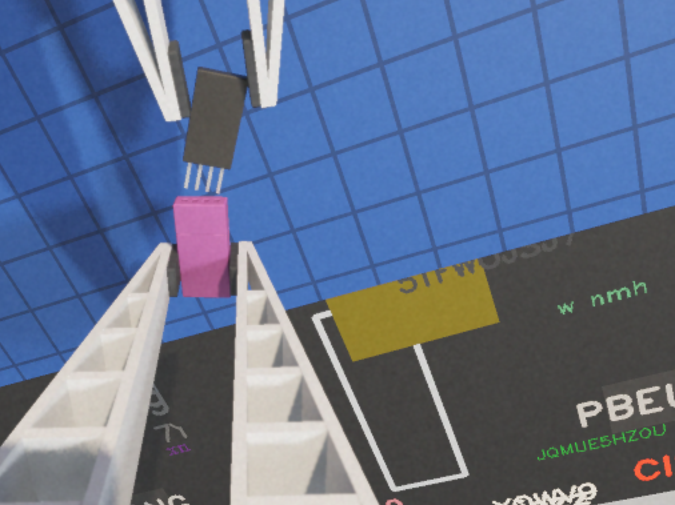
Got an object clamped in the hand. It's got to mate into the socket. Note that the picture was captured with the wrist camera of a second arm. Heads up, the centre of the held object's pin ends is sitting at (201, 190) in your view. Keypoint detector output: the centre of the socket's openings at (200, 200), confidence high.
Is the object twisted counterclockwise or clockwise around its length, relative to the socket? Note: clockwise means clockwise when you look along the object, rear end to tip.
Counterclockwise

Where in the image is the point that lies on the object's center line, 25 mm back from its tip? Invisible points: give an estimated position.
(221, 85)

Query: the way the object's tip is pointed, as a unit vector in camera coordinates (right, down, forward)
[-0.21, 0.85, 0.48]

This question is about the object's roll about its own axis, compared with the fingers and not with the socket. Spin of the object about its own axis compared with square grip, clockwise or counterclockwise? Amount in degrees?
Counterclockwise, 1°

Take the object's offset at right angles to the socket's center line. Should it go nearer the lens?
Yes

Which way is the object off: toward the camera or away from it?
Away from the camera, 2 mm.

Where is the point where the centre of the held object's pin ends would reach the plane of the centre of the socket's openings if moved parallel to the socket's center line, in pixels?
(202, 197)

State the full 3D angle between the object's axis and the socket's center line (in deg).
14°
